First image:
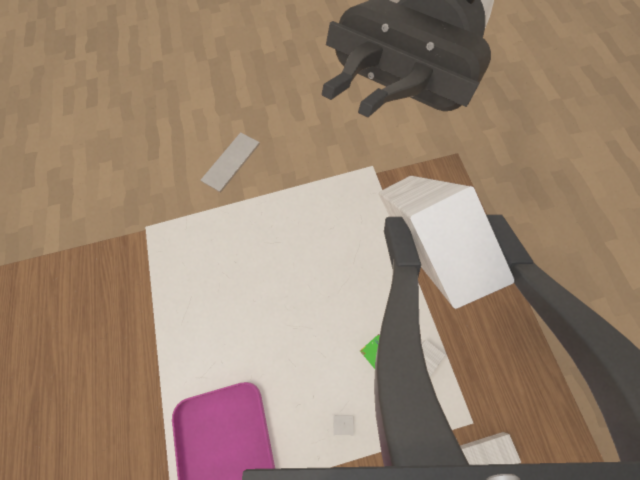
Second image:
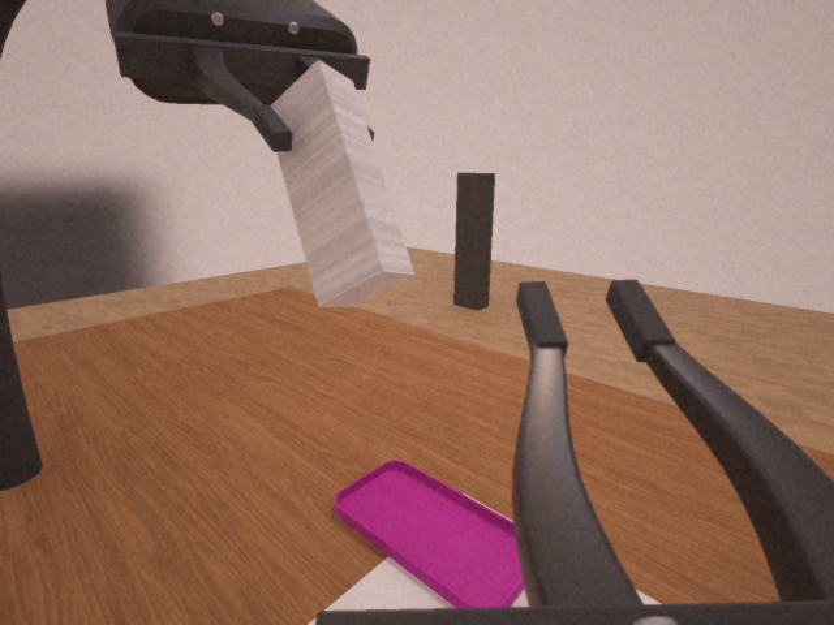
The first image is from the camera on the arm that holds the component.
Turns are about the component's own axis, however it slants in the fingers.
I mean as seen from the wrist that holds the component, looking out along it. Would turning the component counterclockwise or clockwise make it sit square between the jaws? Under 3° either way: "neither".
clockwise
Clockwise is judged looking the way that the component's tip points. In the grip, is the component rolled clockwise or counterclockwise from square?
counterclockwise
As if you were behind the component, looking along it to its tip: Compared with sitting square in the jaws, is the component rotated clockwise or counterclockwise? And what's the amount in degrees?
counterclockwise, 26.6°
